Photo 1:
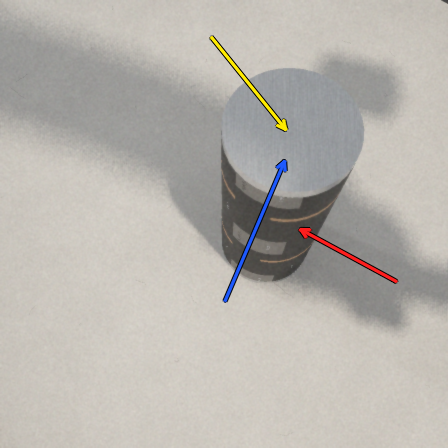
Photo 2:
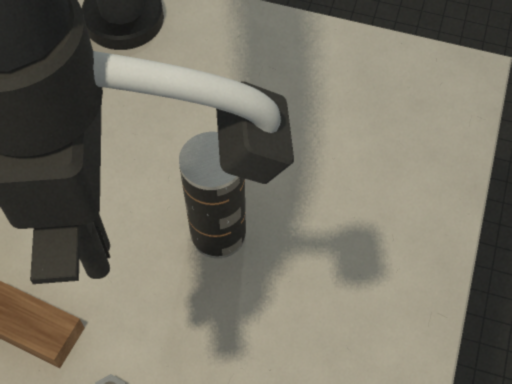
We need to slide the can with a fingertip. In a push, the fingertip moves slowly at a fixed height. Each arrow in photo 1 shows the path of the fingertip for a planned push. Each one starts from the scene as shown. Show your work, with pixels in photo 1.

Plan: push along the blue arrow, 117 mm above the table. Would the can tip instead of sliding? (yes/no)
Center of mass: [274, 199]
Path: [225, 300] to [284, 161]
The push is 117 mm up, and the edge of the base is 26 mm past the center of mass.
Tipping takes table friction over about 0.2, and most tables have more.
Answer: yes

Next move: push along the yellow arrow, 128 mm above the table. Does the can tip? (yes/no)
Center of mass: [274, 199]
Path: [211, 37] to [285, 129]
The push is 128 mm up, and the edge of the base is 26 mm past the center of mass.
Tipping takes table friction over about 0.2, and most tables have more.
Answer: yes
